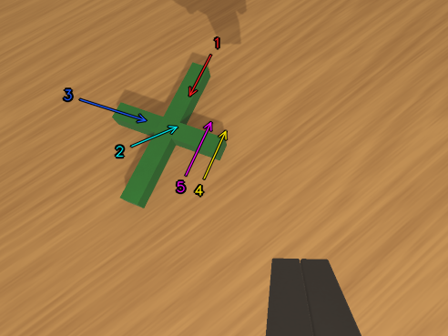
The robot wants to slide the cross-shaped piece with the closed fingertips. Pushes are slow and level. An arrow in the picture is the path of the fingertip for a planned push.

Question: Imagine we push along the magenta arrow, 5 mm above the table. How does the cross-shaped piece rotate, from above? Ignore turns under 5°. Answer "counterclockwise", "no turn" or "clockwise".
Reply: counterclockwise
